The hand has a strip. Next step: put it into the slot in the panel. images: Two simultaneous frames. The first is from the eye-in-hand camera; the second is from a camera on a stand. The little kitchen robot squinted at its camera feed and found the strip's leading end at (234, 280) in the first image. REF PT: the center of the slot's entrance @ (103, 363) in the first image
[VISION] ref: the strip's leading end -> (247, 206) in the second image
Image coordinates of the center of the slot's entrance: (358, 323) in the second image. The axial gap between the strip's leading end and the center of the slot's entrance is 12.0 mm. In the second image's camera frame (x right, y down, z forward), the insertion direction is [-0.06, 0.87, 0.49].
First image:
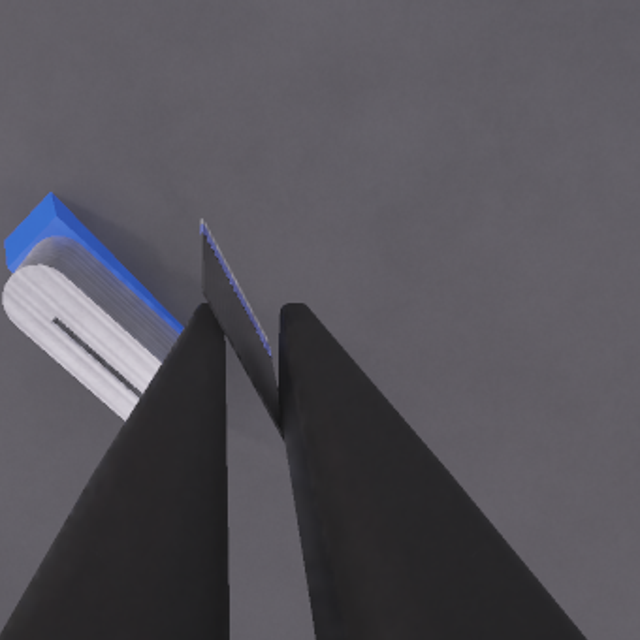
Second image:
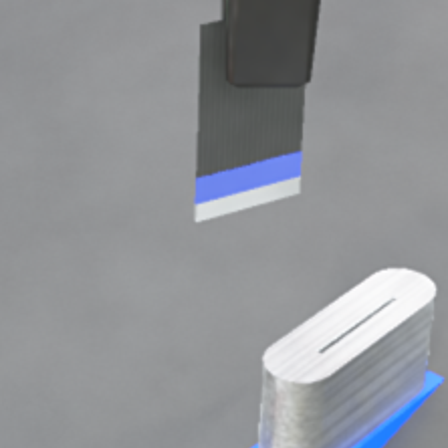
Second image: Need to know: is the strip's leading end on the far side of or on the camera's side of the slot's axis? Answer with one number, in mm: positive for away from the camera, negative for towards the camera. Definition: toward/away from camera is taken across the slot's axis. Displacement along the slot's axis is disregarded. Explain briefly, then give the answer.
The second image: tip at (247, 206), slot at (358, 323)
The first image: tip at (234, 280), slot at (103, 363)
Let g be the gap along the axis, d the offset away from the second image's camera, and s the offset to the right in the second image
s ≈ -23.8 mm
In the second image it looks 21.9 mm out along the axis: 0.82 g + 0.57 d + 0.02 s = 21.9
In the first image it looks 17.4 mm across the axis (right is positive): 0.98 d + 0.19 s = 17.4
Solving: g = 11.7 mm, d = 22.4 mm
Answer: 22.4
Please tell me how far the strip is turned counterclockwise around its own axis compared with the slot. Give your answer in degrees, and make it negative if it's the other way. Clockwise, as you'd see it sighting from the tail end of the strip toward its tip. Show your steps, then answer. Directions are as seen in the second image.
Across its tip, its midline runs from (197, 220) to (296, 193)
Matched to the slot, that would run from (209, 228) to (284, 186)
So it's rolled about 18° clockwise
Answer: -18
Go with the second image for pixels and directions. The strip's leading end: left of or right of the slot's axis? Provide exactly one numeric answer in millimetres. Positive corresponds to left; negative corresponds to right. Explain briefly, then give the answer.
Tip at (247, 206), slot at (358, 323)
Gap along the axis ≈ 12.0 mm
Pushed straight in, it lands at (245, 255)
Its miss has a component of 116.5 px left
Scale that way ≈ 4.89 px/mm
Offset = 116.5 / 4.89 = 23.8 mm
Answer: 23.8
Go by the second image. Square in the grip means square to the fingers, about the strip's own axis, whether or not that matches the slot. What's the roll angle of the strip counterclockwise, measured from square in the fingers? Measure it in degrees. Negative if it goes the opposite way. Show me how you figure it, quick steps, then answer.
Across its tip, its midline runs from (197, 220) to (296, 193)
Square in the fingers, that would run from (189, 207) to (306, 206)
So it's rolled about 27° counterclockwise
Answer: 27
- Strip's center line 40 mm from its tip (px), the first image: (246, 362)
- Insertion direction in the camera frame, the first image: [0.01, -0.28, 0.96]
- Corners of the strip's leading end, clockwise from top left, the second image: (196, 220), (295, 192), (297, 193), (198, 221)
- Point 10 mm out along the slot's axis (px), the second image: (361, 281)
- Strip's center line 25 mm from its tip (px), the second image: (252, 97)
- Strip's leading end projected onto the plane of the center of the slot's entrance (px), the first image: (233, 263)
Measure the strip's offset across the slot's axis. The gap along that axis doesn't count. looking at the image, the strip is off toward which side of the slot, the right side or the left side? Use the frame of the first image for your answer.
the right side
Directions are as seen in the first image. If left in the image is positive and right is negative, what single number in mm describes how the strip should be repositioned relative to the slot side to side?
+21.4 mm
